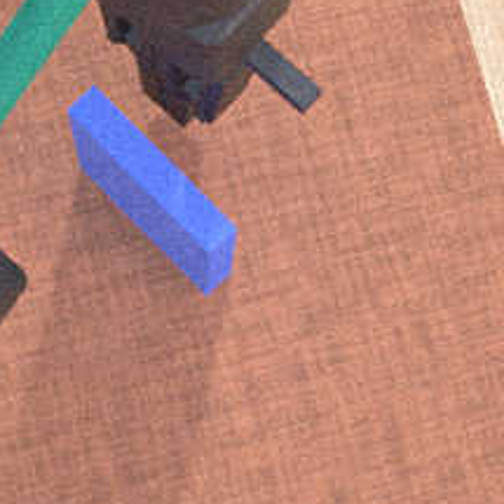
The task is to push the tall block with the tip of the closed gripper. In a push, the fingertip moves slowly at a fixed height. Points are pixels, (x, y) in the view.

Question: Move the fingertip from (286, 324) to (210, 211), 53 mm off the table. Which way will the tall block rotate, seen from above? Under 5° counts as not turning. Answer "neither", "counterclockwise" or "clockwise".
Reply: counterclockwise
